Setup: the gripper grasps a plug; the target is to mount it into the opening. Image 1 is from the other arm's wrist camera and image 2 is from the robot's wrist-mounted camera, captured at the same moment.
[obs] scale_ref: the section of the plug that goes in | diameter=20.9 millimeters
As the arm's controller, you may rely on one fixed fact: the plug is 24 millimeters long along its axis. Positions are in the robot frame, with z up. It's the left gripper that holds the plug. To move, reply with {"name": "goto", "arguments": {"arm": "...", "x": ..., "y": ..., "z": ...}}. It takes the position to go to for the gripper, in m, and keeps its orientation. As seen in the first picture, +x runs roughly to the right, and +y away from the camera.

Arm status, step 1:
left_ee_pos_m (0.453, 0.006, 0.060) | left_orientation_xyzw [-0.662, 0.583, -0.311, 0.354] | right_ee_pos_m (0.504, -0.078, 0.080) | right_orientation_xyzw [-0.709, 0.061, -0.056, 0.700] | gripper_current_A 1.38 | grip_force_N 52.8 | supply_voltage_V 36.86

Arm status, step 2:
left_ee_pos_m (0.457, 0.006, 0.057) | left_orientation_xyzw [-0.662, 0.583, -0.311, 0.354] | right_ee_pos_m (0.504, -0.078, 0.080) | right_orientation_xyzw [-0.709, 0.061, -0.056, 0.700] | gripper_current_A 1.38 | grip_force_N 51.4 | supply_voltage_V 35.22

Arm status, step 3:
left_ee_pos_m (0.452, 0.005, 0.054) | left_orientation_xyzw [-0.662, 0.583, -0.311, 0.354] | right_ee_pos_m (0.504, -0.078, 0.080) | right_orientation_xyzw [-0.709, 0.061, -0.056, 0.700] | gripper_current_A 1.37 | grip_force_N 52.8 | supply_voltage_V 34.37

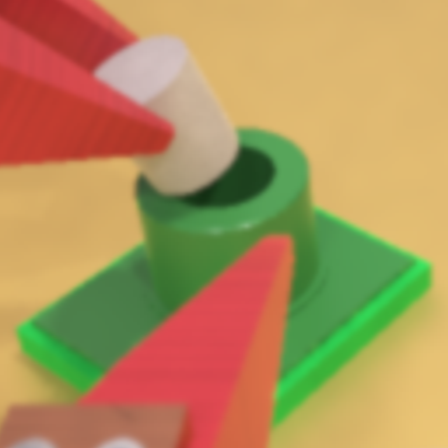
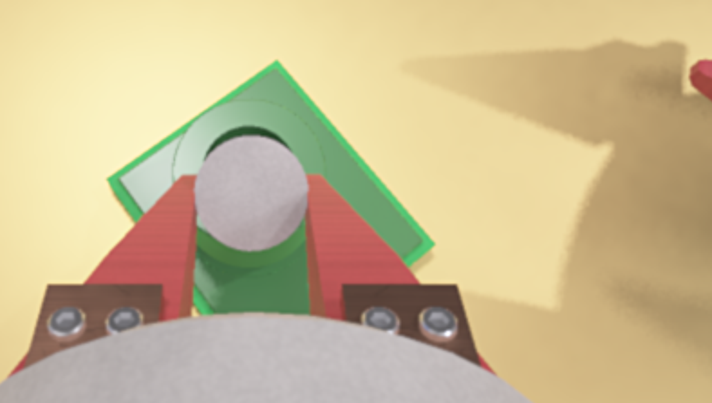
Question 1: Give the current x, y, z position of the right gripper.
(0.504, -0.078, 0.080)
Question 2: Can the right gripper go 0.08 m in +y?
{"name": "goto", "arguments": {"arm": "right", "x": 0.504, "y": 0.002, "z": 0.080}}
